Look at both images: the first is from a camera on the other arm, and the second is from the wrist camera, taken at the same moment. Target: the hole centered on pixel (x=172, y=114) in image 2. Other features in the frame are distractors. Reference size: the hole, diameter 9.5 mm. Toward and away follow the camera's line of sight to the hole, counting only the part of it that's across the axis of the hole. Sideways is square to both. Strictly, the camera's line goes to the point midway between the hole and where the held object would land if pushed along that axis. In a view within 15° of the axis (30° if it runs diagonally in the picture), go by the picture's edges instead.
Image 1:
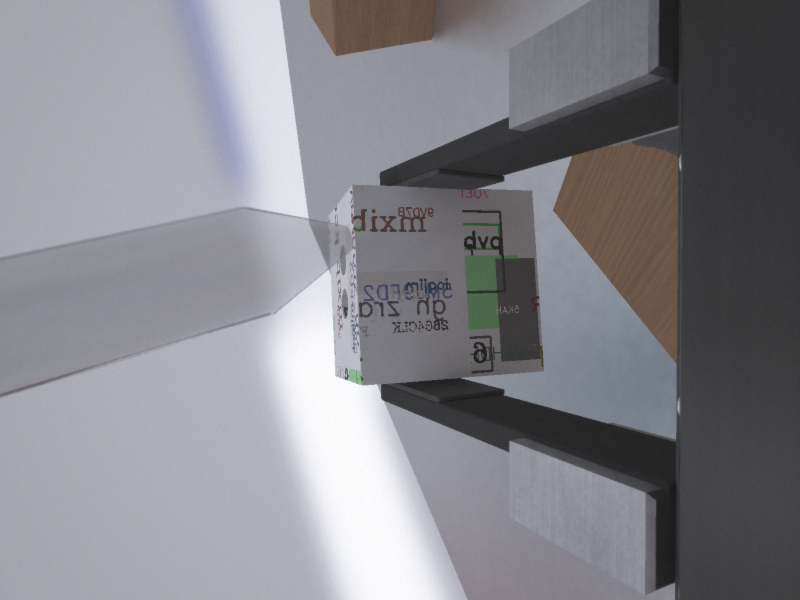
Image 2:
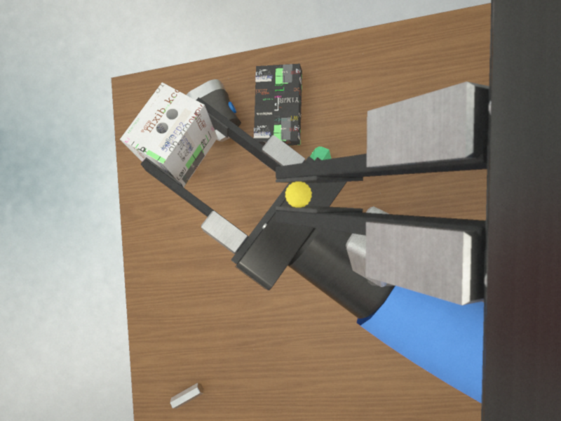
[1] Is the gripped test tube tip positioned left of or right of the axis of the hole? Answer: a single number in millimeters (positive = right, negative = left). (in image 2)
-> 62.8
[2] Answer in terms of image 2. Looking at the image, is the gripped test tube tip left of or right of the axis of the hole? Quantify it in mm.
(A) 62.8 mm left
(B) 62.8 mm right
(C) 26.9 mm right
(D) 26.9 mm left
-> B
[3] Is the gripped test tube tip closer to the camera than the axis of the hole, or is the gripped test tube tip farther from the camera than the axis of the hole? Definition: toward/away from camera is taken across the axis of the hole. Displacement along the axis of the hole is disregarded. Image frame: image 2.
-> Closer
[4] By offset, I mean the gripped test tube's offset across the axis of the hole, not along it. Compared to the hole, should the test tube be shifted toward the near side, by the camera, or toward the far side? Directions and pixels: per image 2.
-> Toward the far side, 100.9 mm.
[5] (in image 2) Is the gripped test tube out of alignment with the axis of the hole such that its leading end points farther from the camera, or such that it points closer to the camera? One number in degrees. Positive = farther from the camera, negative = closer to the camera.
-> 16
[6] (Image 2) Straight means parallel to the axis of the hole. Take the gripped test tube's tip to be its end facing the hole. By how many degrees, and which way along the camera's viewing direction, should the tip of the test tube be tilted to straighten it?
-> 16° toward the camera
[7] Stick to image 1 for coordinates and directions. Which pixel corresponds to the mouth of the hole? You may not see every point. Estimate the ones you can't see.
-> [343, 260]
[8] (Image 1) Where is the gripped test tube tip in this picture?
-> [347, 238]
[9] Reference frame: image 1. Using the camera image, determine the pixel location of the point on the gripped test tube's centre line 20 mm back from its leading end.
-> [93, 303]
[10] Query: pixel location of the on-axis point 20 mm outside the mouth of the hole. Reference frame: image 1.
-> [276, 260]
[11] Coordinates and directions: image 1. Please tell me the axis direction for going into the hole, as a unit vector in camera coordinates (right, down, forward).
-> [0.95, -0.03, 0.30]
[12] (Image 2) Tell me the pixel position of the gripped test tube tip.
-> [297, 194]
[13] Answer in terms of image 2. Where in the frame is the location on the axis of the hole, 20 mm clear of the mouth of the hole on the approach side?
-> [163, 100]
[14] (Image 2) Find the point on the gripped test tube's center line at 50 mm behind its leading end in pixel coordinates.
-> [297, 194]
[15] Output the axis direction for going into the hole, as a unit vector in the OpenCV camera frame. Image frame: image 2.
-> [0.02, 0.25, 0.97]
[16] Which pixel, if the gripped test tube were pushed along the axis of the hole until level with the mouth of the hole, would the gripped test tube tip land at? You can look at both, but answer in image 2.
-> [296, 204]
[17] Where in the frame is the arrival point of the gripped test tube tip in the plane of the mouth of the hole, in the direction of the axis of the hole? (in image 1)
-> [579, 238]
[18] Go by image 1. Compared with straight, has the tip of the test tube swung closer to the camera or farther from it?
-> farther
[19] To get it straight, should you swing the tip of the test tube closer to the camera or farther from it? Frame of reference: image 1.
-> closer
